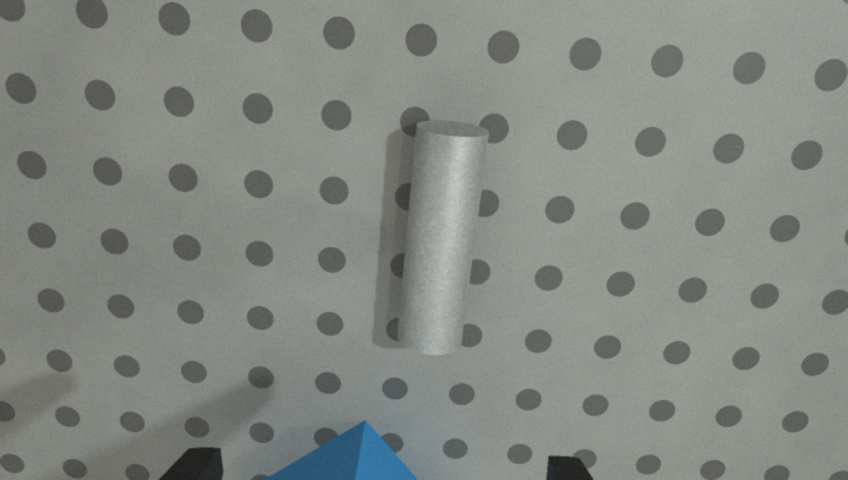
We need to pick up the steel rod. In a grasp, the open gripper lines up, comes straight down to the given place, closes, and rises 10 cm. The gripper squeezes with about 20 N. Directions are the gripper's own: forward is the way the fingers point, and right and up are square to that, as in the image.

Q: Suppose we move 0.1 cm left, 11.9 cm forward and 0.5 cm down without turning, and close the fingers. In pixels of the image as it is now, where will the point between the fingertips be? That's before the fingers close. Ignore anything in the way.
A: [408, 257]

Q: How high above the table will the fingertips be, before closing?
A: 0.7 cm

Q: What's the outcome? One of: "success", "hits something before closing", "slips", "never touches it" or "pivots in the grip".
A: success
